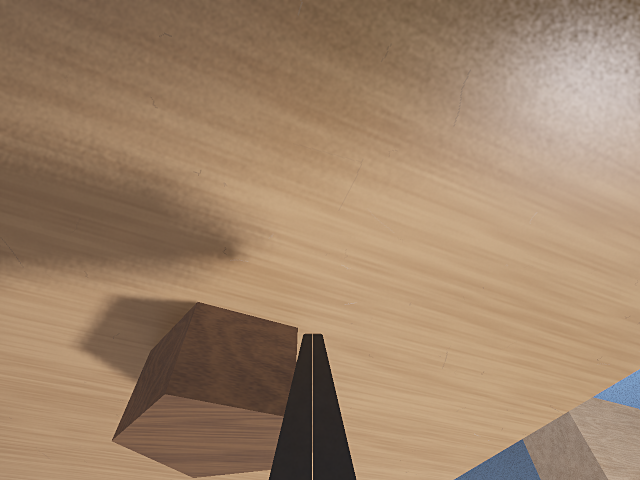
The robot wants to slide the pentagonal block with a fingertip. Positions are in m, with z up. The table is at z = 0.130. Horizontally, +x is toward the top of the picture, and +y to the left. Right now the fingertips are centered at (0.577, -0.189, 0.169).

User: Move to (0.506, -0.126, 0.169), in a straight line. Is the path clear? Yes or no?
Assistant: No

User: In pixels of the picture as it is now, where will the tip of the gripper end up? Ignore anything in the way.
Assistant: (172, 440)
